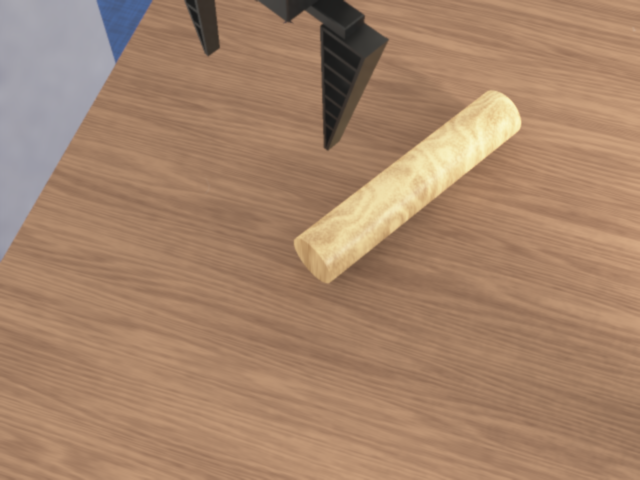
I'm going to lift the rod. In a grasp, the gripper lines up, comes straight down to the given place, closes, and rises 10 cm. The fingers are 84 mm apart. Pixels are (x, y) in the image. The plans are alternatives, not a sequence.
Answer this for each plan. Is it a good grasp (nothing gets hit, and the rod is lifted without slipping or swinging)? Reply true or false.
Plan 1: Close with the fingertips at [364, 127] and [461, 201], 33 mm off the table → false
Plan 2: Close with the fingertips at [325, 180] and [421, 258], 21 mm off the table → true
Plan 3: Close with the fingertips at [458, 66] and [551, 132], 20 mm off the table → false
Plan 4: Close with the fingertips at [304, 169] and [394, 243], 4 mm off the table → true
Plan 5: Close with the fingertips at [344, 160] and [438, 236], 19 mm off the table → true
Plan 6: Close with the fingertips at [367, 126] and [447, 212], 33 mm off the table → false
